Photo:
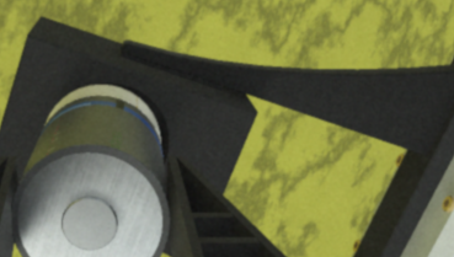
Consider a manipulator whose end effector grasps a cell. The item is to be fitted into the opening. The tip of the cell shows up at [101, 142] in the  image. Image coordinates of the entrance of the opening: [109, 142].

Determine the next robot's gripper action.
Shift the cell 2 mm right and 2 mm to the far side. Then push it straight in.
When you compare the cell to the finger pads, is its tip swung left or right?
Right
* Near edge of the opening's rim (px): [113, 83]
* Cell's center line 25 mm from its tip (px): [97, 169]
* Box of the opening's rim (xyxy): [49, 83, 169, 198]
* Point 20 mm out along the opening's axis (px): [107, 164]
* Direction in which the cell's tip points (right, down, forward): [0.05, -0.33, 0.94]
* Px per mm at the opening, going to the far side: 3.3
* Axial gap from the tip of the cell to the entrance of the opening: 7 mm
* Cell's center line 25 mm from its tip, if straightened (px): [99, 171]
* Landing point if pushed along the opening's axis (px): [102, 135]
